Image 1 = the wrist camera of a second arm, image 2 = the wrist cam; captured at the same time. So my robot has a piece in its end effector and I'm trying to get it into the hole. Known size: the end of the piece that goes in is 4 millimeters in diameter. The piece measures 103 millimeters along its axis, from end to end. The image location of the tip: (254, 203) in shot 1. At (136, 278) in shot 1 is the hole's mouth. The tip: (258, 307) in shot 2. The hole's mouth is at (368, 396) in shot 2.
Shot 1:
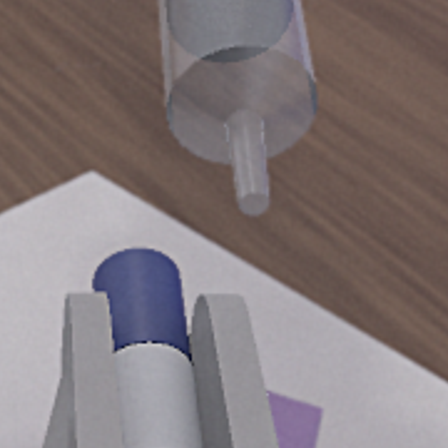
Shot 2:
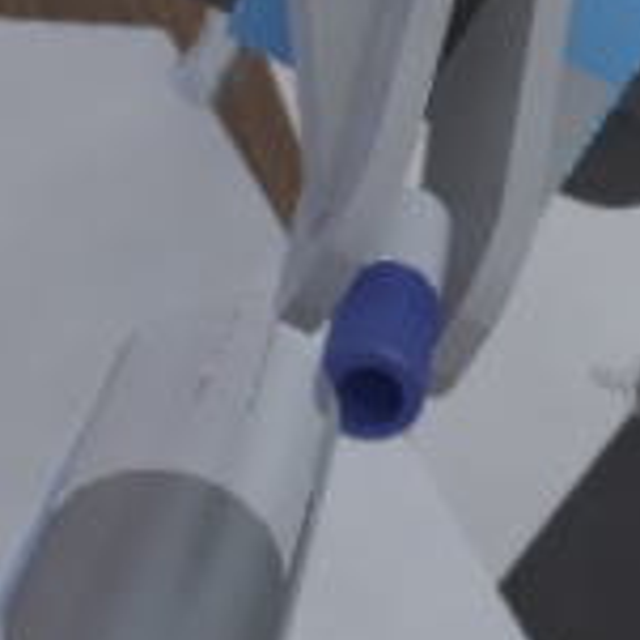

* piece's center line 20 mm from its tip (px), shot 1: (239, 85)
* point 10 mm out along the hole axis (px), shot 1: (129, 216)
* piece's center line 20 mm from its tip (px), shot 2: (206, 449)
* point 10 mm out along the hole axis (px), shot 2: (353, 470)
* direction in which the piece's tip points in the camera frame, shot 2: [-0.03, -0.32, 0.95]
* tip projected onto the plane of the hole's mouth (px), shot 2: (269, 273)
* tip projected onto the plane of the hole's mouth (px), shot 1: (260, 235)
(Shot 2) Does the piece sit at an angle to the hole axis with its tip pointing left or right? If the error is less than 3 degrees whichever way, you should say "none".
none
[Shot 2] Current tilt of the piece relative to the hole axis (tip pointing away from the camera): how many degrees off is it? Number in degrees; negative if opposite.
3
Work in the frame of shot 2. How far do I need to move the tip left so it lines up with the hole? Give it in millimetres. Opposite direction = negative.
-10.2
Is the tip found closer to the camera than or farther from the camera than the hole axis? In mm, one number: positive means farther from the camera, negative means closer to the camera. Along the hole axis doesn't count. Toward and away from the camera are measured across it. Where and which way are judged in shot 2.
-9.1
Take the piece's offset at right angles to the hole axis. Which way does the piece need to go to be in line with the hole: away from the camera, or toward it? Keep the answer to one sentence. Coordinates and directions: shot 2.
It needs to go away from the camera.
